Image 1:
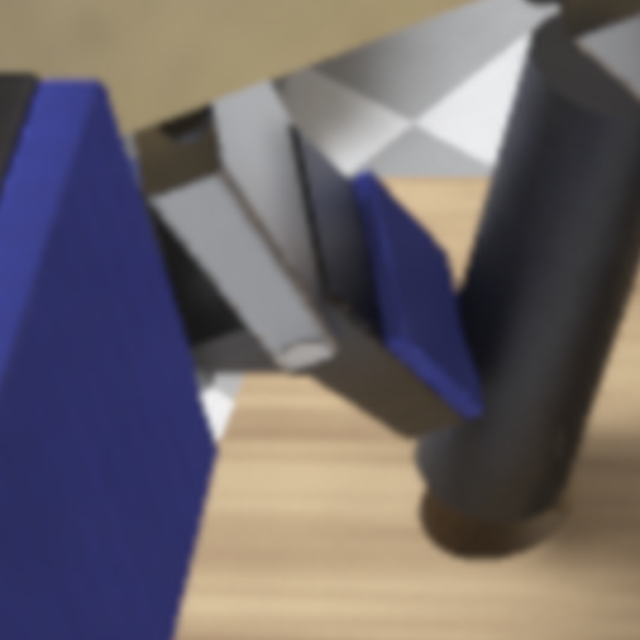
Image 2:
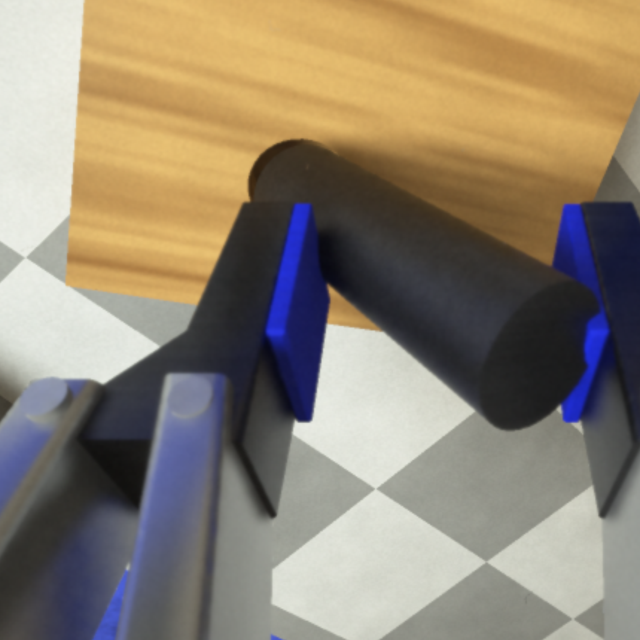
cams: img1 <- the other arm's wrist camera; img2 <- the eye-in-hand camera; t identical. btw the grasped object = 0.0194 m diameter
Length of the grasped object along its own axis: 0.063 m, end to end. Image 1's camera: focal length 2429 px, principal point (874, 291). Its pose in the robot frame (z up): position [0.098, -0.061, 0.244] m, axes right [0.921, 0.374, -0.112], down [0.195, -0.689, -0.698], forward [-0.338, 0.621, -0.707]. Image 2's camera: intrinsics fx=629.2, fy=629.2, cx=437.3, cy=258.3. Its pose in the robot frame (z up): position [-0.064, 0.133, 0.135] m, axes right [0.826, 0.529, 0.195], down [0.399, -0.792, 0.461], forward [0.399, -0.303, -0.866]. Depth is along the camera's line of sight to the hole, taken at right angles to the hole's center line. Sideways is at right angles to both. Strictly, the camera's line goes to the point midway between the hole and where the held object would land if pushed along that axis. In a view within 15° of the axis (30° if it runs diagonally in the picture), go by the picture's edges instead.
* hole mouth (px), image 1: (498, 498)
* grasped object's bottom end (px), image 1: (491, 463)
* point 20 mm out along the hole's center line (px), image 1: (460, 391)
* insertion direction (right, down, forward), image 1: [0.11, 0.70, 0.71]
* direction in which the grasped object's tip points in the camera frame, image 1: [-0.31, 0.73, 0.61]
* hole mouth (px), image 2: (301, 188)
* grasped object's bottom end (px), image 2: (303, 195)
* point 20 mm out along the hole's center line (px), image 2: (302, 232)
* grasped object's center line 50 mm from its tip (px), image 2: (472, 309)
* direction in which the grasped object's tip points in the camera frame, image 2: [-0.59, -0.37, 0.72]
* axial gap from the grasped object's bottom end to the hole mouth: 6 mm
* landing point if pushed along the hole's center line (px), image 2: (303, 184)
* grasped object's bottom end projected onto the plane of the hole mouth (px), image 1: (501, 492)
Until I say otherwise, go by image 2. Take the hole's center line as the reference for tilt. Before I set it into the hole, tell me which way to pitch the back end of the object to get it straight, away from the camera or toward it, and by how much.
Away from the camera by 3°
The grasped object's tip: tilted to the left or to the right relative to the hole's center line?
left
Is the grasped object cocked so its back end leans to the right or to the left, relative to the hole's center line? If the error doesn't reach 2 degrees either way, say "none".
right
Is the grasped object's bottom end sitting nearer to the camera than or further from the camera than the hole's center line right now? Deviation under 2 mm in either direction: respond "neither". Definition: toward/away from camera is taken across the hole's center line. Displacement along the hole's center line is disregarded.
neither
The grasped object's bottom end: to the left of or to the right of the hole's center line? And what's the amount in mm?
0 mm
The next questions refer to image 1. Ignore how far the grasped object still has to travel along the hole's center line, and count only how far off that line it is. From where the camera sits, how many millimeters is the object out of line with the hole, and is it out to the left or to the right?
1 mm, to the right
